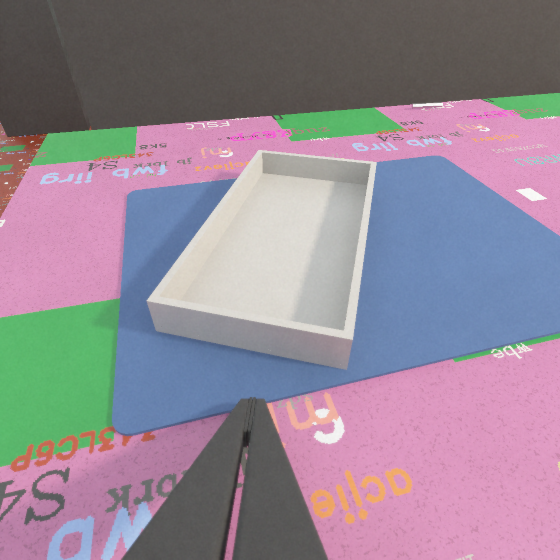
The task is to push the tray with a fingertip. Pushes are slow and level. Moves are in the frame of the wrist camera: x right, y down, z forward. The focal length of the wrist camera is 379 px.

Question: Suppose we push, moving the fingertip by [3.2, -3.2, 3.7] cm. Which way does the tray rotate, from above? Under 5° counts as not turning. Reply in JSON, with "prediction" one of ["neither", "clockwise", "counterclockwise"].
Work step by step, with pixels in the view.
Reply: The push goes from [252, 404] to [323, 313].
In the view, it goes mostly up.
The center of mass is at [289, 234].
The push's line passes right of the center of mass.
Pushing up, right of the center of mass, turns it counterclockwise.
Answer: {"prediction": "counterclockwise"}
